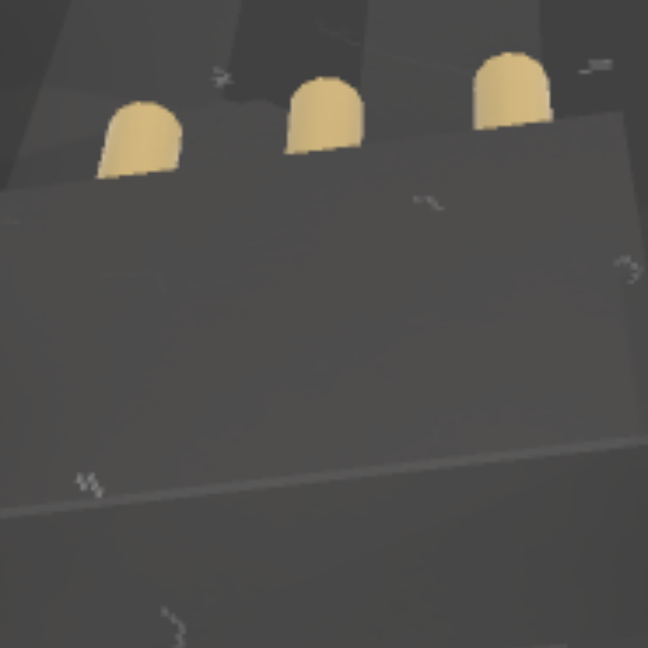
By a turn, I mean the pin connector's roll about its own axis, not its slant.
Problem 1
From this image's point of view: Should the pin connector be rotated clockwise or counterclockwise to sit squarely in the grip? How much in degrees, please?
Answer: clockwise, 9°

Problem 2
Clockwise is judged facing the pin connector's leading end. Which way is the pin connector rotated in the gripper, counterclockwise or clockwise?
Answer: clockwise

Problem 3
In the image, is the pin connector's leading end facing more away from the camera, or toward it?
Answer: away
